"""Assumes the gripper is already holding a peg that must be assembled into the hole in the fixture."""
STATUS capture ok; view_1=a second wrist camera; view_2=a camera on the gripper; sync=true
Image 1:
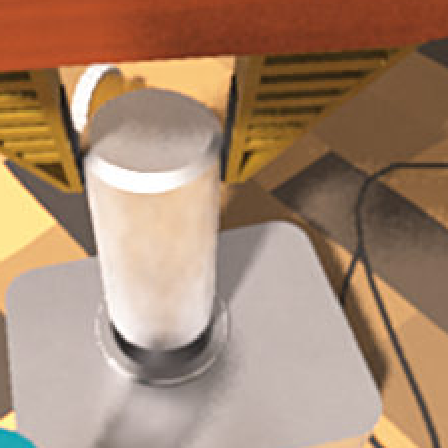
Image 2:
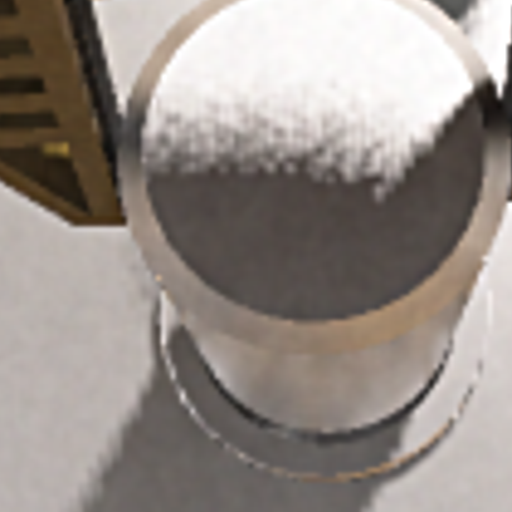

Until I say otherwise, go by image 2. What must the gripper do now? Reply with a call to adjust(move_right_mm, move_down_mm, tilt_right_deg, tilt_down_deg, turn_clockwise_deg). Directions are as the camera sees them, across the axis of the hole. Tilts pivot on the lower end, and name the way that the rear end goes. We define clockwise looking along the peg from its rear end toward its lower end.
adjust(0.0, 0.0, 0, 0, 0)
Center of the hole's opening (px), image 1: (162, 321)
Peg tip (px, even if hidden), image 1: (161, 306)
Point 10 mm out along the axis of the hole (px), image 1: (160, 302)
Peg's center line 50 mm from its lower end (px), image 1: (154, 185)
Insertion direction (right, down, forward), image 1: [0.05, 0.62, 0.78]
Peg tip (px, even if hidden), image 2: (324, 301)
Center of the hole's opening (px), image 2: (324, 312)
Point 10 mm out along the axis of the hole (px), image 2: (323, 297)
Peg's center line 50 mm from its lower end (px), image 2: (317, 200)
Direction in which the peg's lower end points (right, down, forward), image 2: [0.02, 0.16, 0.99]
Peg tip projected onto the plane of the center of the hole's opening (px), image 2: (325, 312)
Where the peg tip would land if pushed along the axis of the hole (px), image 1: (161, 321)
